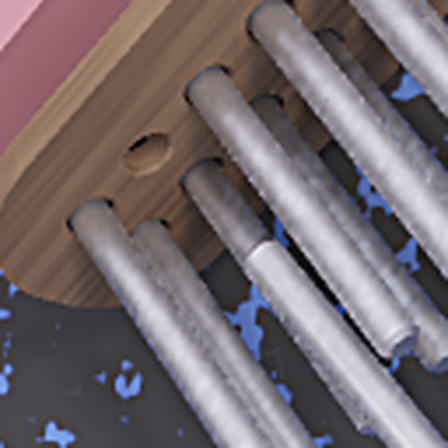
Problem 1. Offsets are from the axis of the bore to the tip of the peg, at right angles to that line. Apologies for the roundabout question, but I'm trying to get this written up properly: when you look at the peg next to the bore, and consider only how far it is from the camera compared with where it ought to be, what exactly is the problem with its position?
It's too close to the camera

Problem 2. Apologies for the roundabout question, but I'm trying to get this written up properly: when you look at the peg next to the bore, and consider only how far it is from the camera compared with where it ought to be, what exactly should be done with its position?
Move it farther from the camera

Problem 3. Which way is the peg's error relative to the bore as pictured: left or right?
Right

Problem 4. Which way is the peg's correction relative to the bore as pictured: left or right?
Left

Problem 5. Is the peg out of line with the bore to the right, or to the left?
right

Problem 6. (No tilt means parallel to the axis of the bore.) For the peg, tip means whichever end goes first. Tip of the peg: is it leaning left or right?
Left.

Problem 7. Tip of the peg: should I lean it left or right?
Right.

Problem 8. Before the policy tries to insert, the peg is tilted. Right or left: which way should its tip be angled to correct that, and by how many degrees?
Right, 3.3 degrees

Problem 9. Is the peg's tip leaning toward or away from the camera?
It's leaning toward the camera.

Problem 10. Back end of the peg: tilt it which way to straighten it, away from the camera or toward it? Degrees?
Toward the camera, 4.7°
